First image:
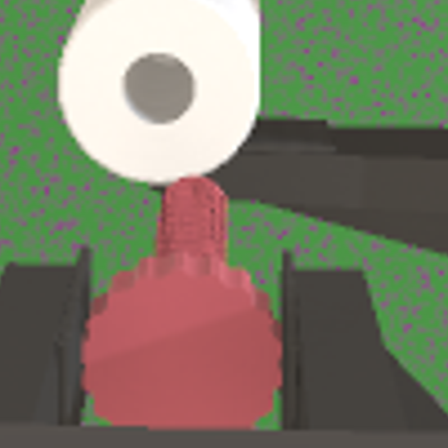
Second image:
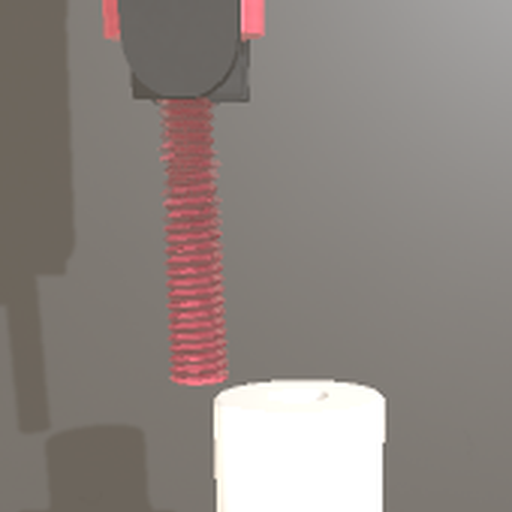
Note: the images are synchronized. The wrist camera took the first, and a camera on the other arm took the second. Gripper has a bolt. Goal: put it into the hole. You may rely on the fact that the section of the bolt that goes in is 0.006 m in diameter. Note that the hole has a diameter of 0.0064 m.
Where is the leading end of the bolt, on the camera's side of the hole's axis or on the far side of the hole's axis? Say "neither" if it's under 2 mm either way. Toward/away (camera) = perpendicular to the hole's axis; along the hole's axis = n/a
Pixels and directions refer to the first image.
Far side
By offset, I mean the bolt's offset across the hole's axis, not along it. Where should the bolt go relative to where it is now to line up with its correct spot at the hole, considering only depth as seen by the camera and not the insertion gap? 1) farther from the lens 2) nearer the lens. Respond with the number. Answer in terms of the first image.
2
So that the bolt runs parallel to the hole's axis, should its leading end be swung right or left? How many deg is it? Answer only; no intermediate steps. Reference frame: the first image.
Right, 1°
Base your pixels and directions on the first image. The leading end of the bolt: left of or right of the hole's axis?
Right
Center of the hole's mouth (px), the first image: [158, 88]
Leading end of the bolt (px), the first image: [193, 205]
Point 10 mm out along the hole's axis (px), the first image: [152, 119]
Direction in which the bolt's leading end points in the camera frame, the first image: [0.03, -0.43, 0.90]
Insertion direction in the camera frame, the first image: [0.05, -0.43, 0.90]
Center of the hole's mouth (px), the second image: [298, 395]
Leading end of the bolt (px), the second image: [199, 379]
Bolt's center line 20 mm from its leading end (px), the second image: [190, 167]
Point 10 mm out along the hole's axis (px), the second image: [297, 296]
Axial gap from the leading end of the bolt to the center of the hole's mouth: 2 mm
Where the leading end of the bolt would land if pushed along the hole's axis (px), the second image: [200, 403]
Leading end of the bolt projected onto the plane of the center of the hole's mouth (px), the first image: [194, 197]
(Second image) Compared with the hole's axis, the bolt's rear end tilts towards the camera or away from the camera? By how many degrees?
Towards, 1°
